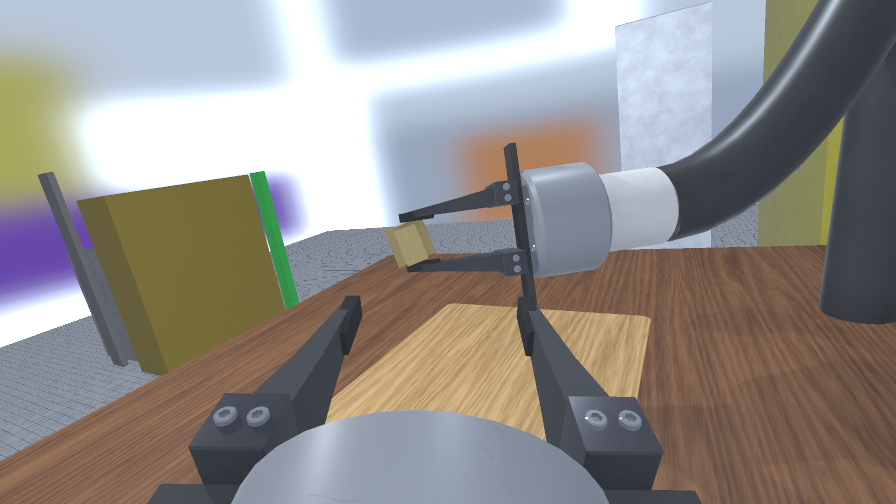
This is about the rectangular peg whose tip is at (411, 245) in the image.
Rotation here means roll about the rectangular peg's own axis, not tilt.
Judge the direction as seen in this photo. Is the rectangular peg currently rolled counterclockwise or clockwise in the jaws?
Counterclockwise
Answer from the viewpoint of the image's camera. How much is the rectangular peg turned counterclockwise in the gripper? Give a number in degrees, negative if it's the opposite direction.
+14
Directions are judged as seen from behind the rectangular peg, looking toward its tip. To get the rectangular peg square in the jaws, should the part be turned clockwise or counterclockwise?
Counterclockwise
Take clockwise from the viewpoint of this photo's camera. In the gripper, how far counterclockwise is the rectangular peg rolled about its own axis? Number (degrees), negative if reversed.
+14
